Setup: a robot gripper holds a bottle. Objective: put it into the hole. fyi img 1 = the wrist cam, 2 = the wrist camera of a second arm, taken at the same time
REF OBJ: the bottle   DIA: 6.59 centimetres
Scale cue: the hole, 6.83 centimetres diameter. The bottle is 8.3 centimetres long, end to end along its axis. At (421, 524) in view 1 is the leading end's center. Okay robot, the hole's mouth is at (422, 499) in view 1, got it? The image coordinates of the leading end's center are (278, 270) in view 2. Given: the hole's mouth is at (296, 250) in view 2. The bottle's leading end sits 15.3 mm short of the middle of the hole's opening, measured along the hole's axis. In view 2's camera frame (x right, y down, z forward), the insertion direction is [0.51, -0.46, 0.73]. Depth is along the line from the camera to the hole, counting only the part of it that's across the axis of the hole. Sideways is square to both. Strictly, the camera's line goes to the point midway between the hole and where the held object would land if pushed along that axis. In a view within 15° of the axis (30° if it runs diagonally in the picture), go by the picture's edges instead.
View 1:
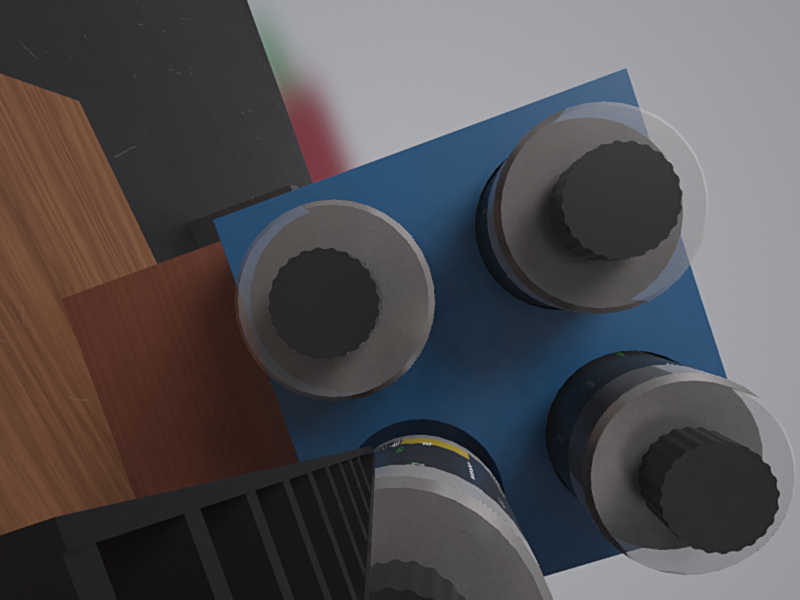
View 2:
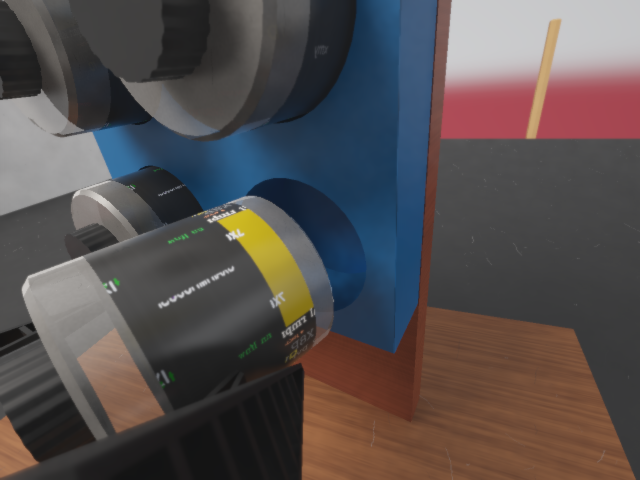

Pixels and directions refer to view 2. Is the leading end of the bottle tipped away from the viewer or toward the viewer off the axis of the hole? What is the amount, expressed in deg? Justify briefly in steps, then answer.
If it were straight, the bottle would be seen about 52° from end-on
It's seen about 62° from end-on
Its rear end leans 62 - 52 = 10° away from the viewer, so its leading end points toward the viewer
=> 10° toward
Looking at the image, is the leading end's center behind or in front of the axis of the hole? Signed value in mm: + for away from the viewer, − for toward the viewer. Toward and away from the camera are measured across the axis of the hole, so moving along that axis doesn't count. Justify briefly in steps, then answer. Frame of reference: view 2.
View 2: leading end at (278, 270), hole at (296, 250)
View 1: leading end at (421, 524), hole at (422, 499)
Let g be the gap along the axis, d the offset away from view 2's camera, and s the offset downward in view 2
s ≈ 1.2 mm
In view 2 it looks 10.9 mm out along the axis: 0.74 g + 0.68 d = 10.9
In view 1 it looks -0.2 mm across the axis (right is positive): -0.88 d - 0.48 s = -0.2
Solving: g = 15.1 mm, d = -0.4 mm
=> -0.4
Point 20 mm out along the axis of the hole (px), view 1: (422, 529)
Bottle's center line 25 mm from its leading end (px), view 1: (417, 552)
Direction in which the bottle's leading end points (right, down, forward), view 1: [0.11, 0.18, 0.98]
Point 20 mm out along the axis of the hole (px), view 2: (268, 274)
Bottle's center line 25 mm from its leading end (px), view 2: (225, 300)
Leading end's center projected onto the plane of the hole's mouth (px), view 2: (298, 252)
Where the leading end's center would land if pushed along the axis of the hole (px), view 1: (421, 503)
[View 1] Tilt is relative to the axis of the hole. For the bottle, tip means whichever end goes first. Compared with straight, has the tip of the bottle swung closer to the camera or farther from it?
farther
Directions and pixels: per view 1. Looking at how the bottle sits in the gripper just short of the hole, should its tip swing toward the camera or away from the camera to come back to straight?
Its tip should swing 13° toward the camera.
